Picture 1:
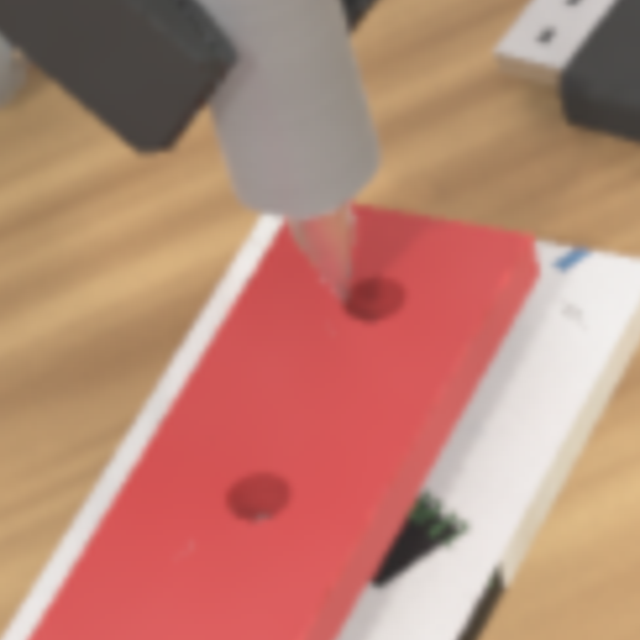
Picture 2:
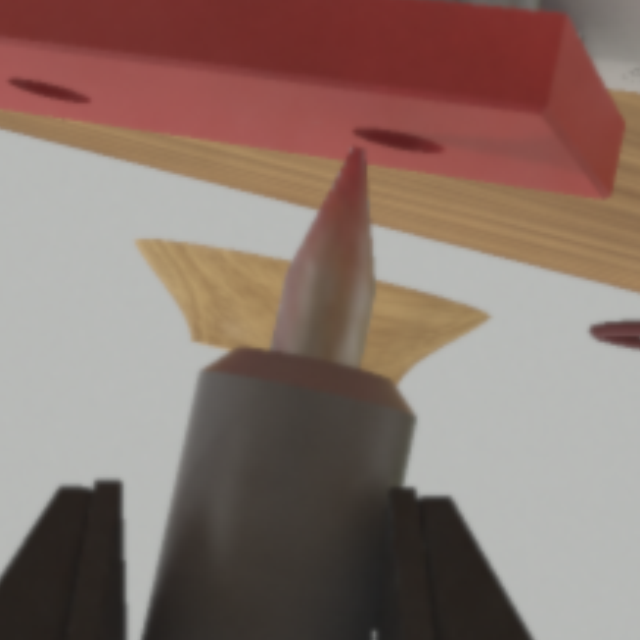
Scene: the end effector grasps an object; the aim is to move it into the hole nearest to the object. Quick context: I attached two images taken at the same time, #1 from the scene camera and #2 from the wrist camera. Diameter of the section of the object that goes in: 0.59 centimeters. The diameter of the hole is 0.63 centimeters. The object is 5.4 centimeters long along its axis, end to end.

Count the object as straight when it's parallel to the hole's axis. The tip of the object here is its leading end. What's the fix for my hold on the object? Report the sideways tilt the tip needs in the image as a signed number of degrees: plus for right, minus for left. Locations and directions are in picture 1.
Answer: -2°

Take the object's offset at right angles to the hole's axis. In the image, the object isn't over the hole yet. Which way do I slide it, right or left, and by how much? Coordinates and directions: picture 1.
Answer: Right, 2.8 mm

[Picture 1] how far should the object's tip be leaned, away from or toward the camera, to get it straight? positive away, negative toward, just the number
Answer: +3°

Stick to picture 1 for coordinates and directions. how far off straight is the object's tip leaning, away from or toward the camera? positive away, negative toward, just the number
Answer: -3°
